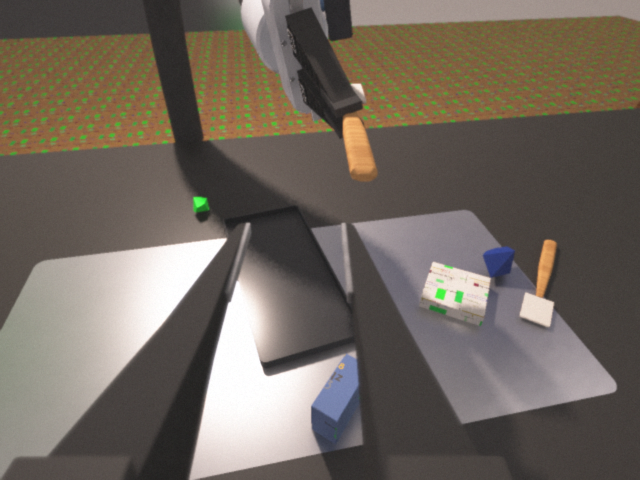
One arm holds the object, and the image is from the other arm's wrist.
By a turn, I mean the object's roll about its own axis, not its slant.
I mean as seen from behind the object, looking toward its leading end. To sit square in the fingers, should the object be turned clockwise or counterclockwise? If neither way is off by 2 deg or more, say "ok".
Clockwise
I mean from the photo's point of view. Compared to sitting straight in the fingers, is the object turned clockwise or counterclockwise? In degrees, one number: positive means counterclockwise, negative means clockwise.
-11.4
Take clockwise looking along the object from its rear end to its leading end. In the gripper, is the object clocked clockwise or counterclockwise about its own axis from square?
Counterclockwise
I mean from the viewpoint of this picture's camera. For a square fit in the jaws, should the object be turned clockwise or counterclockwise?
Counterclockwise
